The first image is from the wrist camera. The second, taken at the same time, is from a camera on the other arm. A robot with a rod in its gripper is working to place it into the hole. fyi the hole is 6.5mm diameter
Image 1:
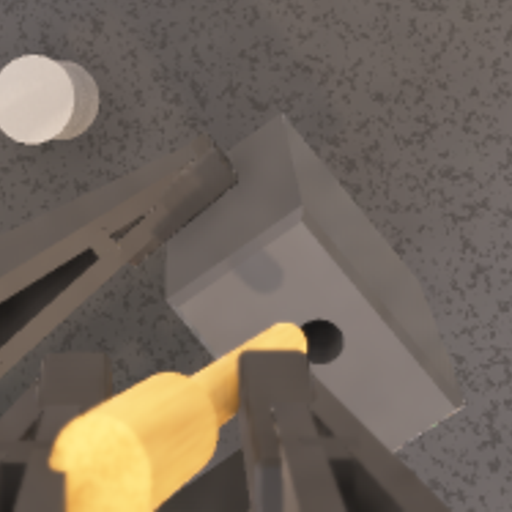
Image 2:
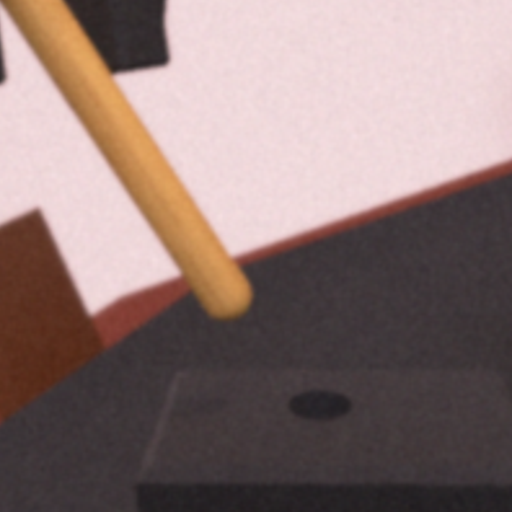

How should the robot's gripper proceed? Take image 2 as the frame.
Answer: Swing the rod's back end 31° right, pivoting on its tip. Shift the rod 7.9 mm right and 0.7 mm to the near side. Then guide it straight in.
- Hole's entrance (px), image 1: [319, 342]
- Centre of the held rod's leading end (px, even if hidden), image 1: [290, 341]
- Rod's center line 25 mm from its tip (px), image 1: [227, 385]
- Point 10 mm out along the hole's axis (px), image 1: [329, 392]
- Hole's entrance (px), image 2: [319, 404]
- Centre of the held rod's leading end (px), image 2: [239, 315]
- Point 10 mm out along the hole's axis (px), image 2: [319, 310]
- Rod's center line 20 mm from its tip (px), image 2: [129, 149]
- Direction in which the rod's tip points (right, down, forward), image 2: [0.52, 0.84, 0.17]
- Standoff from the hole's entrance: 9.4 mm
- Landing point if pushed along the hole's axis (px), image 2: [241, 403]
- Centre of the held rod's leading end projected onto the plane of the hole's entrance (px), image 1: [283, 296]
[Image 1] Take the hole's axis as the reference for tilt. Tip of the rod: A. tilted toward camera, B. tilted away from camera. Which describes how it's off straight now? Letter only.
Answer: B
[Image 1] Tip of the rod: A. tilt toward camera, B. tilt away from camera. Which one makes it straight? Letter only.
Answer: A
